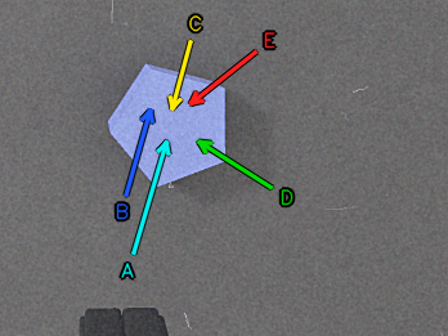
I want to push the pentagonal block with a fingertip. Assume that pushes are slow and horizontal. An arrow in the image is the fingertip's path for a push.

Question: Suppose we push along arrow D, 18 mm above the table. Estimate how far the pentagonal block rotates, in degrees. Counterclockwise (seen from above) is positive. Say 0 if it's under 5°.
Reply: 0
